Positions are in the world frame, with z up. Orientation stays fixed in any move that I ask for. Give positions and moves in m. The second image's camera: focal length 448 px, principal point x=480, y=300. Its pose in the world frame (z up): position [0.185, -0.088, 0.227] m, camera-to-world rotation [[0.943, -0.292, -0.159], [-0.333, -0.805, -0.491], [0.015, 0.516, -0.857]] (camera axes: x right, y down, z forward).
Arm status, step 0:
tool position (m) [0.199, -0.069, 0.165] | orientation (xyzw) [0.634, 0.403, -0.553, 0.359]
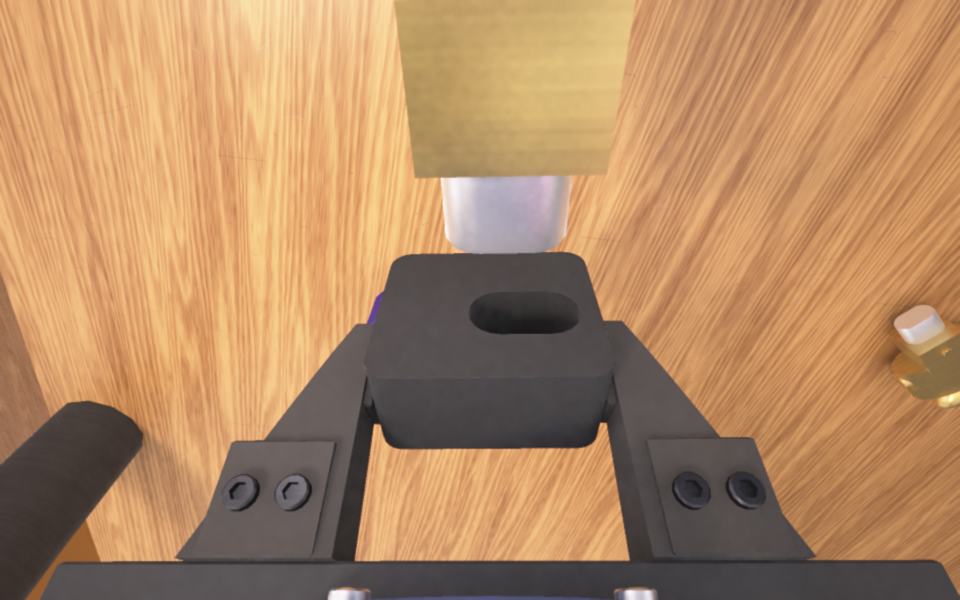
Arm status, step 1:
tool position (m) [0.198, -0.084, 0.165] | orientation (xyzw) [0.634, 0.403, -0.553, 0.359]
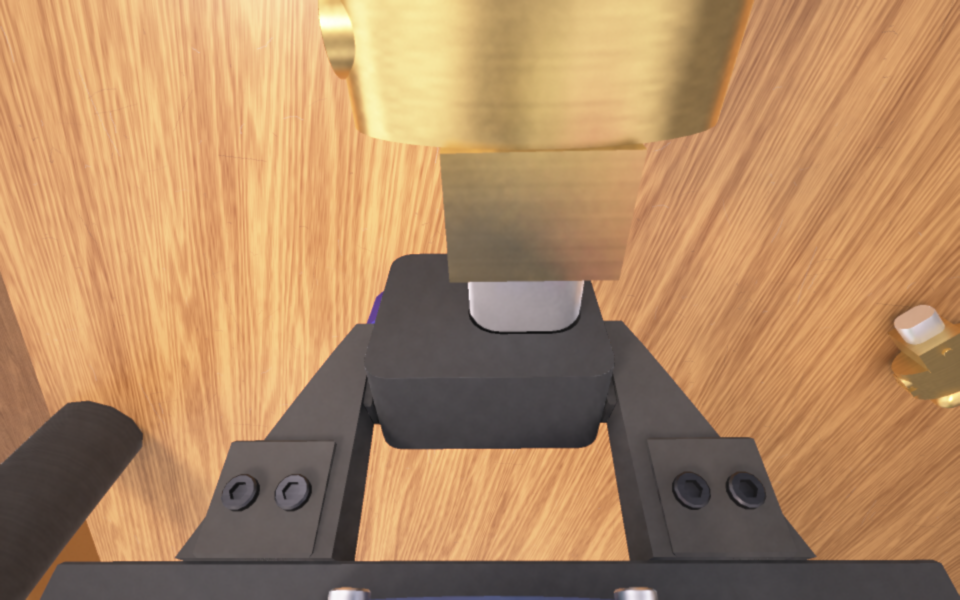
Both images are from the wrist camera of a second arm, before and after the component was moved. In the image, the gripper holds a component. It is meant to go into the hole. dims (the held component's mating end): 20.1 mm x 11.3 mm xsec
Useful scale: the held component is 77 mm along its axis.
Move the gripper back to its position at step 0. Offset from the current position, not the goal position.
[0.001, 0.015, 0.000]
